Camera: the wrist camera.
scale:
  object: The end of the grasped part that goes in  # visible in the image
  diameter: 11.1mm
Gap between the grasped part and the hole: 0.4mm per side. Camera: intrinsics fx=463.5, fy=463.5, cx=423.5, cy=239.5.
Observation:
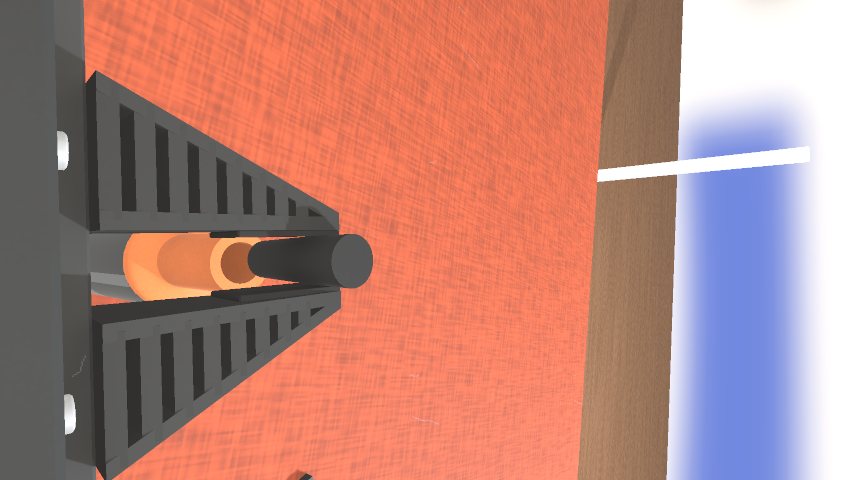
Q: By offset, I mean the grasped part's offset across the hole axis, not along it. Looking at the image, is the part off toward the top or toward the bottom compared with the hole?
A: It's off toward the top of the image.
